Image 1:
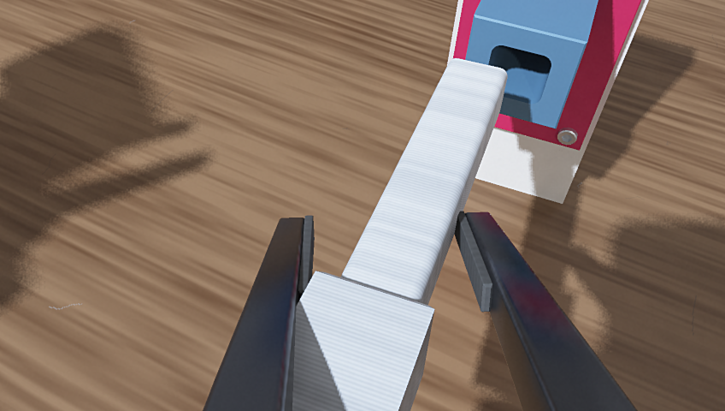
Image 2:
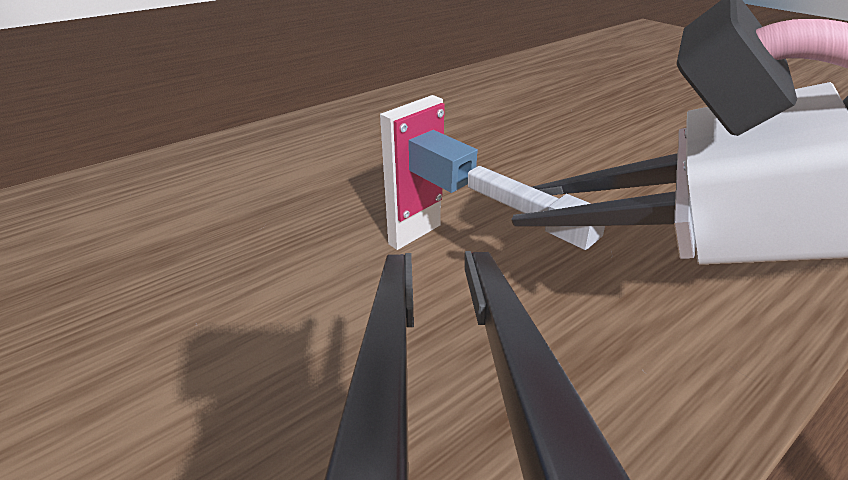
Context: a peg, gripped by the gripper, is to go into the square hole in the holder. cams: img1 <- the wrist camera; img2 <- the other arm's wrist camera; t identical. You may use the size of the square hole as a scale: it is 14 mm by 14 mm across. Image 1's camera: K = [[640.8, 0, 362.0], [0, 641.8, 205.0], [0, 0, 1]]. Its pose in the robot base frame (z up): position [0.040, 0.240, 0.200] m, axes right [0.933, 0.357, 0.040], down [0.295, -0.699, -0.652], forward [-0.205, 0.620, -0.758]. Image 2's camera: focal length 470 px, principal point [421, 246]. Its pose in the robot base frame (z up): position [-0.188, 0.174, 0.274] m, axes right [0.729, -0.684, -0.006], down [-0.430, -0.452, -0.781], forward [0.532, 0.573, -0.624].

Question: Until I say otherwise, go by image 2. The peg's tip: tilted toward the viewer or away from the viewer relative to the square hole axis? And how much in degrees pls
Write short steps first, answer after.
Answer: Tip at [474, 176]
50 mm back along its center line: [535, 203]
If it were straight, that would be at [535, 206]
The difference has a component of 0.9 px toward the viewer
At about 0.72 px/mm, that's 0.9 / 0.72 = 1.2 mm
Its tail end leans asin(1.2 / 50) = 1° that way, so its tip points away from the viewer
Answer: away, 1°
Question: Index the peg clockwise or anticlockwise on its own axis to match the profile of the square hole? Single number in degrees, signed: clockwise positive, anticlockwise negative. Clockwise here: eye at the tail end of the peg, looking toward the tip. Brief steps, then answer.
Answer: Across its tip, its midline runs from [474, 184] to [474, 168]
Matched to the square hole, that would run from [473, 185] to [474, 168]
So it's rolled about 2° anticlockwise
Answer: 2
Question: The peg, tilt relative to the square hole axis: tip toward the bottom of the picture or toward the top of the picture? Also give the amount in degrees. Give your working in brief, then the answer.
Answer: Tip at [474, 176]
50 mm back along its center line: [535, 203]
If it were straight, that would be at [535, 206]
The difference has a component of 2.9 px toward the top of the picture
At about 1.66 px/mm, that's 2.9 / 1.66 = 1.7 mm
Its tail end leans asin(1.7 / 50) = 2° that way, so its tip points toward the bottom of the picture
Answer: down, 2°
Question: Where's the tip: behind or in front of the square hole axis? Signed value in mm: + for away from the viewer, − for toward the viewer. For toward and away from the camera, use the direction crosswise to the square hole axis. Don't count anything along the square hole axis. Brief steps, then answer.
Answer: Image 2: tip at [474, 176], square hole at [464, 171]
Image 1: tip at [474, 88], square hole at [516, 75]
Let g be the gap along the axis, d the offset away from image 2's camera, and s the offset downward in image 2
s ≈ 0.4 mm
In image 2 it looks 7.3 mm out along the axis: 0.82 g + 0.57 d = 7.3
In image 1 it looks -7.5 mm across the axis (right is positive): 0.84 d - 0.55 s = -7.5
Solving: g = 14.9 mm, d = -8.7 mm
Answer: -8.7
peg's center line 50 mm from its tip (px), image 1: [402, 255]
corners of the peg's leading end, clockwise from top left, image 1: [449, 56], [509, 69], [498, 118], [442, 105]
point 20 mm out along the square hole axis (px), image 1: [497, 128]
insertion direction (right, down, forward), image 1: [0.36, -0.70, 0.62]
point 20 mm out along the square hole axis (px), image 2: [486, 182]
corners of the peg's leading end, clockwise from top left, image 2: [467, 172], [480, 164], [480, 181], [467, 188]
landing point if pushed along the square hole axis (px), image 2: [458, 168]
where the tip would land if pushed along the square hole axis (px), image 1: [490, 50]
